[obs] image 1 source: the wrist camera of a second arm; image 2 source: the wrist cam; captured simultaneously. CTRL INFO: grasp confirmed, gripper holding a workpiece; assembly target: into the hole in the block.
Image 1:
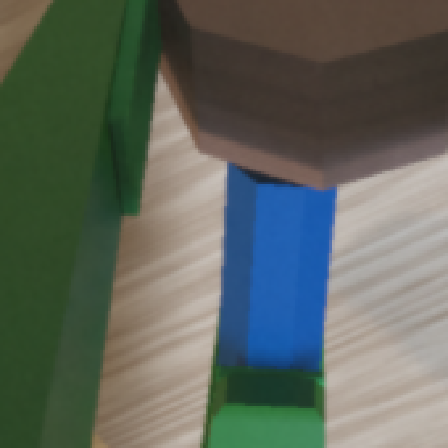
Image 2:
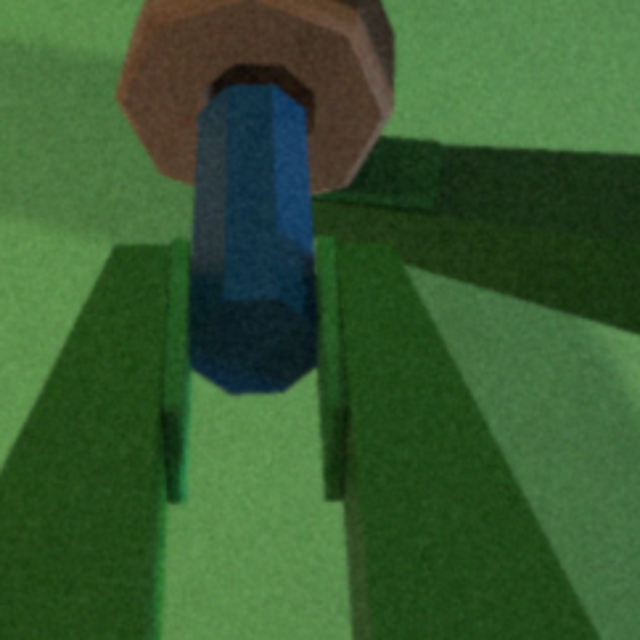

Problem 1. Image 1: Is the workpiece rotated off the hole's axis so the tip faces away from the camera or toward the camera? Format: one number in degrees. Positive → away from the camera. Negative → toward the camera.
5.7

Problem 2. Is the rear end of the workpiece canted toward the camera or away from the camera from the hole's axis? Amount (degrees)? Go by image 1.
Toward, 5.7°
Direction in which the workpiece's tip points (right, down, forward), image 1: [0.07, -0.86, -0.51]
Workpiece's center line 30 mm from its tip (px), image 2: (253, 287)
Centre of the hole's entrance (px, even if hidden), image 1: (321, 86)

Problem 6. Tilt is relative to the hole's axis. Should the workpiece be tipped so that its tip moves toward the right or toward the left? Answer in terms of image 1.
Its tip should move toward the left.

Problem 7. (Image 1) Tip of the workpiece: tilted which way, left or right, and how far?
3.9° to the right
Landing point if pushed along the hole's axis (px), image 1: (283, 86)
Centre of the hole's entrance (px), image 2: (259, 109)
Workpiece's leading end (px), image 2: (252, 130)
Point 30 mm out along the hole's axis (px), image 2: (236, 265)
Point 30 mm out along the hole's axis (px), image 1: (321, 261)
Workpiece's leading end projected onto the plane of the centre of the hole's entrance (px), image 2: (259, 82)
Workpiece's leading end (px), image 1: (284, 149)
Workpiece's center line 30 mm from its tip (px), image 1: (271, 330)
